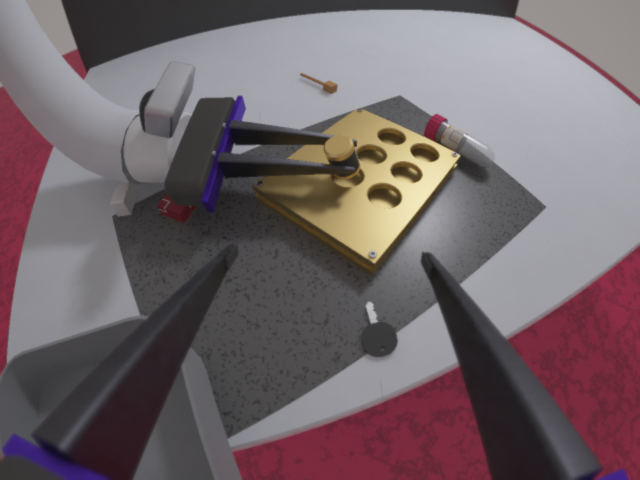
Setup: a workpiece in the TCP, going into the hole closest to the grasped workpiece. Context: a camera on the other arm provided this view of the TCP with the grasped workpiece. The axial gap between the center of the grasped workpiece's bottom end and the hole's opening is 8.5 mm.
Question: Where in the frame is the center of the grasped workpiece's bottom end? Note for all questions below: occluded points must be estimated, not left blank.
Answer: (347, 169)

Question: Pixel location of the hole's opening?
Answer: (347, 174)

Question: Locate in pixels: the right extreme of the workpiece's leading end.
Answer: (358, 168)

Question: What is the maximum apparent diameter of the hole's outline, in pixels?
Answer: 32

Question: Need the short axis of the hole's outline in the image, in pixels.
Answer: 22

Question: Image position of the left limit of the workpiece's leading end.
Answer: (335, 170)

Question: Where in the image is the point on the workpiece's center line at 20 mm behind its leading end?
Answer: (341, 155)

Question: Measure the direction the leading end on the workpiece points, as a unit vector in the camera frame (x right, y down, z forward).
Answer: [0.30, 0.45, 0.84]

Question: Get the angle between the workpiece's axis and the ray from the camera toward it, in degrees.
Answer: 41

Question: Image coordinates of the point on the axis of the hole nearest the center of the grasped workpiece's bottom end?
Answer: (348, 168)

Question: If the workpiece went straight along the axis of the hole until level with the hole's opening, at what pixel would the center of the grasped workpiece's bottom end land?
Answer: (346, 175)

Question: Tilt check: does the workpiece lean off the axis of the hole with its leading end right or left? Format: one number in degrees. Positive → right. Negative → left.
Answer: +16

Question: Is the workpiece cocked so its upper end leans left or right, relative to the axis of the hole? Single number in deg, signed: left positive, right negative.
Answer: +16

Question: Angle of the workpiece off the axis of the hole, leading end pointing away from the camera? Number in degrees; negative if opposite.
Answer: +10

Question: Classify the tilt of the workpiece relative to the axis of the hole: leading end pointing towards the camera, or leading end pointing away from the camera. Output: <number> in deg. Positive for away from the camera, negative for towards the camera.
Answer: +10
